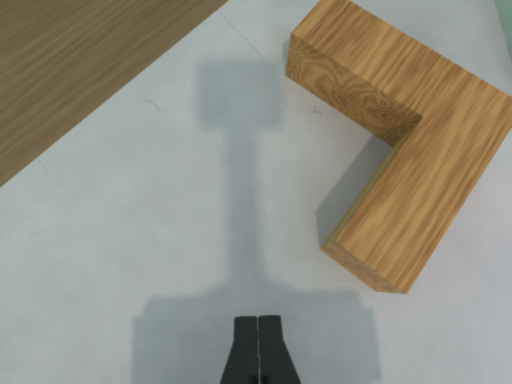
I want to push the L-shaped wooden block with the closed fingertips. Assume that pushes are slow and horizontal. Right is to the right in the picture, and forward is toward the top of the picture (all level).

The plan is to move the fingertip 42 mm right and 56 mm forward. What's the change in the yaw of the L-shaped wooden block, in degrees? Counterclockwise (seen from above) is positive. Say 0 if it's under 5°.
0
